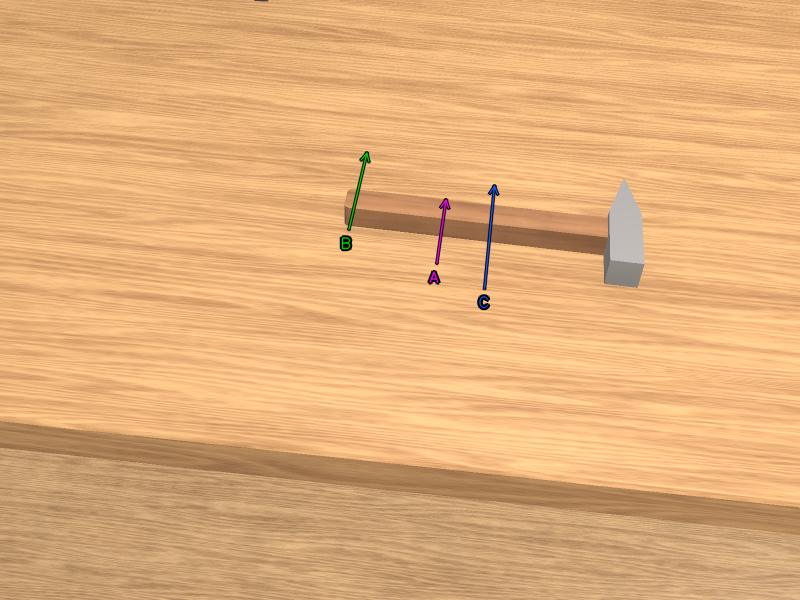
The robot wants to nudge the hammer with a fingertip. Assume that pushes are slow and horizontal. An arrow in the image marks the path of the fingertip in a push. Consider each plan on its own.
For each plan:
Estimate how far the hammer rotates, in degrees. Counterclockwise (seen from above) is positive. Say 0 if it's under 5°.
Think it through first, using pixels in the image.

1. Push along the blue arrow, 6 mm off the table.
Center of mass: [604, 236]
Path: [484, 288] to [494, 186]
Looking along the push, its line passes 74 mm left of the center of mass.
Pushing on the left turns it clockwise.
Answer: -39

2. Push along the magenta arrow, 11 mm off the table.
Center of mass: [604, 236]
Path: [436, 263] to [445, 200]
Looking along the push, its line passes 105 mm left of the center of mass.
Pushing on the left turns it clockwise.
Answer: -17
